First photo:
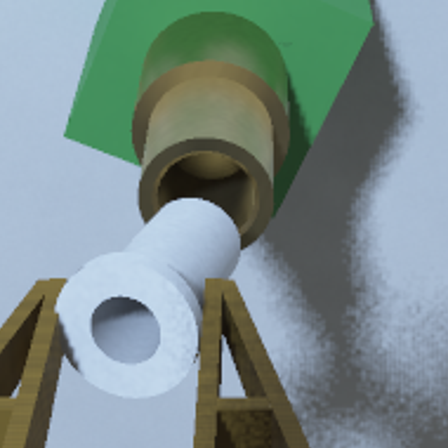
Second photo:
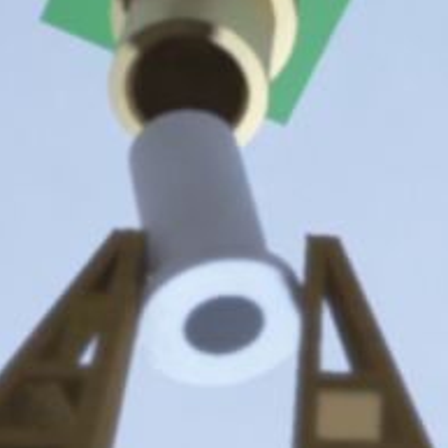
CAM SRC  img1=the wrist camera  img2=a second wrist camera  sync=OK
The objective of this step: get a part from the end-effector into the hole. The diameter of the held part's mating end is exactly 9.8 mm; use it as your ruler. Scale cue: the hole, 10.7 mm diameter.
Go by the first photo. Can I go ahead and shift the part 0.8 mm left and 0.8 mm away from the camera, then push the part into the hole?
No. That move goes the wrong way. Tilt the part's back end 14° right and 8° away from the camera, pivoting on its leading end. Shift the part 0.8 mm right and 0.8 mm away from the camera. Then push it straight in.
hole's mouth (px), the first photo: (205, 199)
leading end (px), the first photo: (194, 243)
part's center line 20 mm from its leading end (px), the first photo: (132, 322)
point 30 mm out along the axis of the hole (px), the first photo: (194, 356)
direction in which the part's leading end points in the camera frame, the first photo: [0.23, -0.41, 0.88]
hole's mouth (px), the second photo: (187, 92)
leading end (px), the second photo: (183, 156)
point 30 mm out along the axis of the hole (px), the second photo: (148, 265)
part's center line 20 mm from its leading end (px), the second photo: (220, 309)
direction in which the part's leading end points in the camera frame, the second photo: [-0.23, -0.66, 0.71]
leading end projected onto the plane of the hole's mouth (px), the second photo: (195, 100)
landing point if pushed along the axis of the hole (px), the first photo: (198, 193)
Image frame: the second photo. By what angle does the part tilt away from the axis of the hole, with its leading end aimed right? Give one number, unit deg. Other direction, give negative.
-15
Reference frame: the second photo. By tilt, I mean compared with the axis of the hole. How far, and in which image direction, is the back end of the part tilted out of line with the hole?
15° to the right
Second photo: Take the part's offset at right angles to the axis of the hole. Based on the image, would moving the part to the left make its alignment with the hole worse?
No
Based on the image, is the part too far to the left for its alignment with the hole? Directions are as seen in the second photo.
No
